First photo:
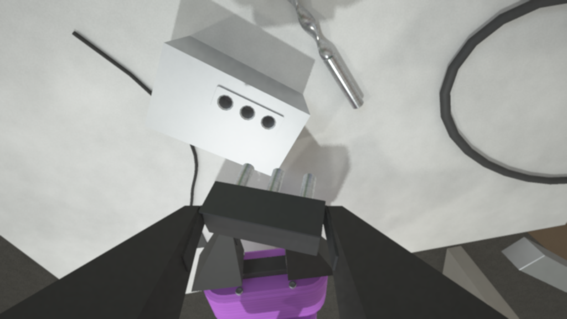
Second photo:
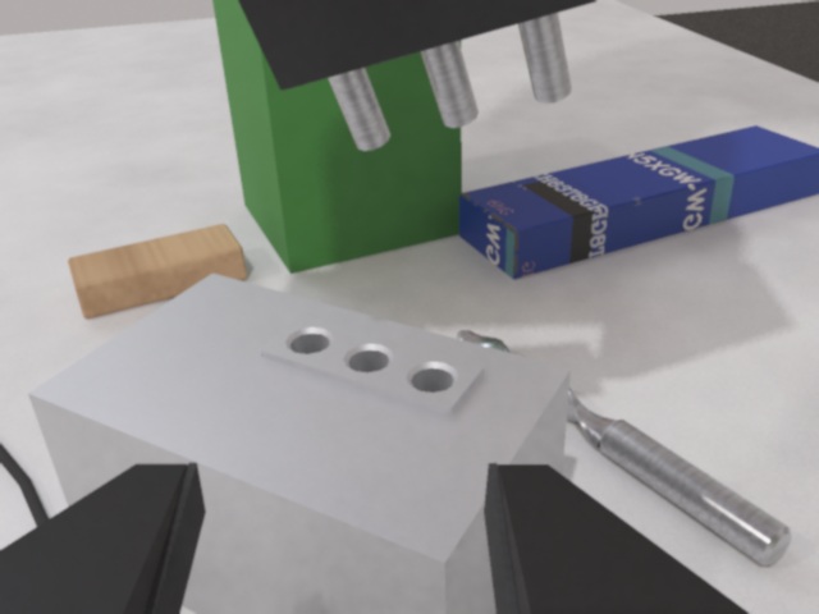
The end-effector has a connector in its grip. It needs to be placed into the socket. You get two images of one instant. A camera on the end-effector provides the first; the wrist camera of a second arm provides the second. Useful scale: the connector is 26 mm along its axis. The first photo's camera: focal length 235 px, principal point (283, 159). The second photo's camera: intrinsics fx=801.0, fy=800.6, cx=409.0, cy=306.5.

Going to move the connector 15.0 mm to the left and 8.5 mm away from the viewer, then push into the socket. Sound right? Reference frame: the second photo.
Not yet. Tilt the connector's back end 15° to the right and 14° away from the viewer, pivoting on its leading end. Turn it 26° clockwise, as seen from its back end. Then make that move, and push it straight in.

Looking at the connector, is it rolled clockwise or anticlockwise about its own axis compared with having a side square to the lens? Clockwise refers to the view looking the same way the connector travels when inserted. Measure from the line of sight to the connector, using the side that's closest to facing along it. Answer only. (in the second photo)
Clockwise
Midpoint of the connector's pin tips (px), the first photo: (278, 172)
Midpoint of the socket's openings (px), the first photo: (247, 113)
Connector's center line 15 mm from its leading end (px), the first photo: (268, 205)
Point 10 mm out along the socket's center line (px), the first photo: (245, 120)
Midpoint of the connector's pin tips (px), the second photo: (460, 116)
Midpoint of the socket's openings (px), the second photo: (368, 357)
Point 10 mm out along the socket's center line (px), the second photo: (364, 306)
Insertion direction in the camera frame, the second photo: [0.04, 0.86, 0.52]
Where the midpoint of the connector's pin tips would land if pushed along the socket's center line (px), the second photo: (462, 384)
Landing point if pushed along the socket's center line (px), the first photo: (277, 126)

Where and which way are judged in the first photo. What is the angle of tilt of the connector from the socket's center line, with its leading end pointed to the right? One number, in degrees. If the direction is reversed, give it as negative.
12
